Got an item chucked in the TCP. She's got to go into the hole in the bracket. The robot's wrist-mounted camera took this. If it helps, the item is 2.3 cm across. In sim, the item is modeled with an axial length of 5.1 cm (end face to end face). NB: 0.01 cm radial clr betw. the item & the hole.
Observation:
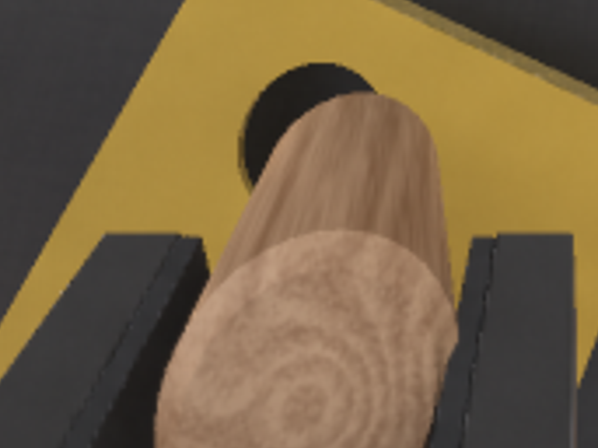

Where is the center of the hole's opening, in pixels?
x=313, y=141
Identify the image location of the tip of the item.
x=352, y=180
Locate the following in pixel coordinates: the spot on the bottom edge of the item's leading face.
x=346, y=259
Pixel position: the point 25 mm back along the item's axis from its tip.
x=338, y=261
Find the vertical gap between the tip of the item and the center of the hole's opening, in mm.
19.8
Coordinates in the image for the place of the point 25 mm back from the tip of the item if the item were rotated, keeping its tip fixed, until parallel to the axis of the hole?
x=296, y=258
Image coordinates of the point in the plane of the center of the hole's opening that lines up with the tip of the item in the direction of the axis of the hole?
x=382, y=139
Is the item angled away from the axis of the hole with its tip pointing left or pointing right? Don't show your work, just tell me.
Left
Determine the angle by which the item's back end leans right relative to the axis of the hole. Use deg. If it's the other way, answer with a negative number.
10
